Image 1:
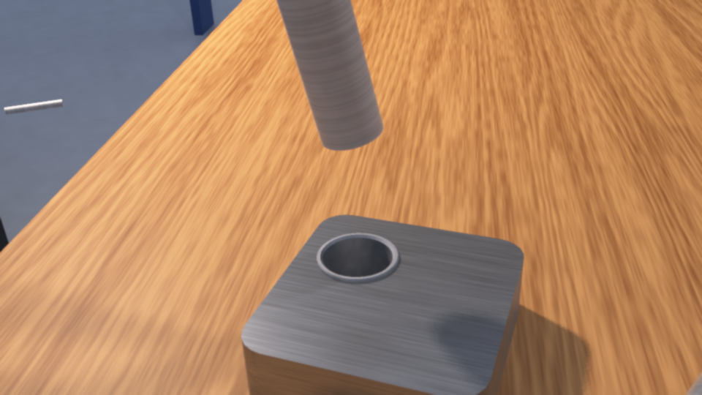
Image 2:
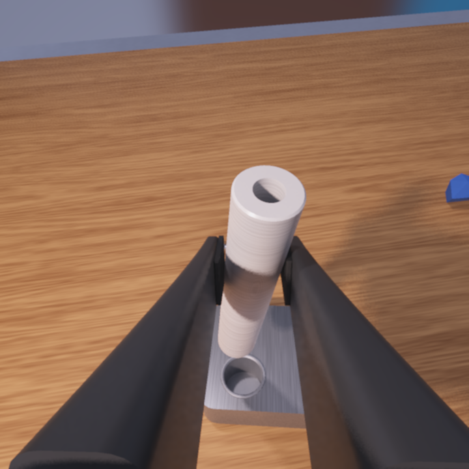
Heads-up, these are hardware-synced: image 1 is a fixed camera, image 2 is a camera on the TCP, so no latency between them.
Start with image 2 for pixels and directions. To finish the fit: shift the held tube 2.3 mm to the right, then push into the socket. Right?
No. Tilt the held tube's back end 6° to the left and 11° away from the viewer, pivoting on its leading end. Then make that move, and guide it straight in.
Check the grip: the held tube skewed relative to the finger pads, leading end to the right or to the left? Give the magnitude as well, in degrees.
7° left
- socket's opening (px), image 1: (357, 254)
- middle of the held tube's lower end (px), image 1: (352, 133)
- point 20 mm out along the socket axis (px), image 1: (355, 205)
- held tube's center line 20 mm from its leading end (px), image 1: (335, 76)
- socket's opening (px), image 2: (242, 374)
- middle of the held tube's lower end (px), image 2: (236, 338)
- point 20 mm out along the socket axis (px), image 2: (242, 359)
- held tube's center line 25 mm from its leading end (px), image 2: (240, 321)
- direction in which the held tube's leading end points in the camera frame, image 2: [-0.07, 0.59, 0.81]
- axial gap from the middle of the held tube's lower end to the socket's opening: 44.9 mm
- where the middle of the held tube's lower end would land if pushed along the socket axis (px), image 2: (239, 376)
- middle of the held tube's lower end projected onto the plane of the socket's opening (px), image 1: (356, 250)
